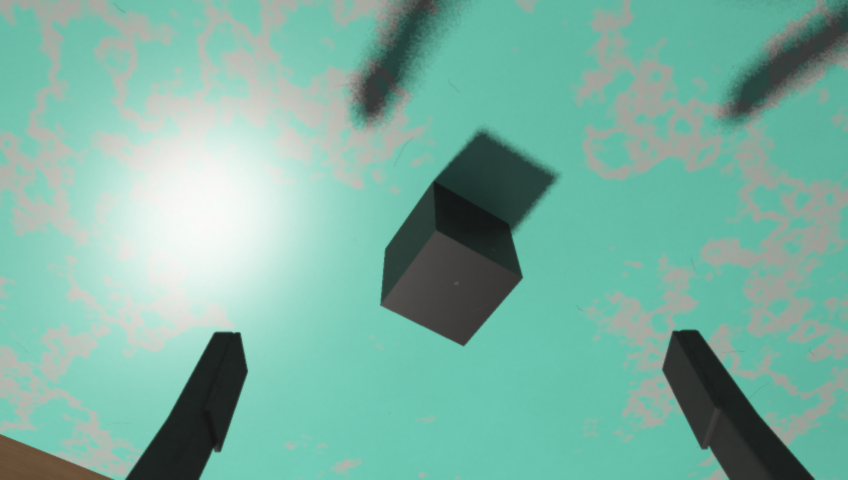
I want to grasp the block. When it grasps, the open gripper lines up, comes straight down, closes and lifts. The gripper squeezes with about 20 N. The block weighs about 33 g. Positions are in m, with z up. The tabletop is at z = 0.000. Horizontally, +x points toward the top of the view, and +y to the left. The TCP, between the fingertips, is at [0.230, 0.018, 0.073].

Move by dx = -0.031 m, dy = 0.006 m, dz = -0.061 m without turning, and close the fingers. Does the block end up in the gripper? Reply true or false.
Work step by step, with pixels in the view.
Open fingertips: [280, 304] and [574, 303]
Their height above the table: 0.012 m
Way in: clear.
The fingers overlap it by 0.023 m from their tips.
They only catch its edge, so the first finger pushes it aside.
Answer: false
